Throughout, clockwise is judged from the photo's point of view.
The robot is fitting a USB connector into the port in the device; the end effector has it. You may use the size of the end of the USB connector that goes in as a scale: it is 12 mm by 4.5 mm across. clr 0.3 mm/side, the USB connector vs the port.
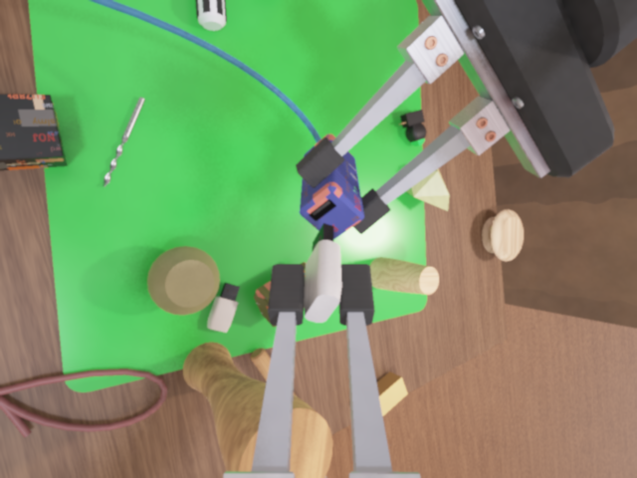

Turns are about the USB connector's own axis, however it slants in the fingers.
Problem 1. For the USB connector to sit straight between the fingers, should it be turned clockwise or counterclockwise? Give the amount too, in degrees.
23 degrees counterclockwise
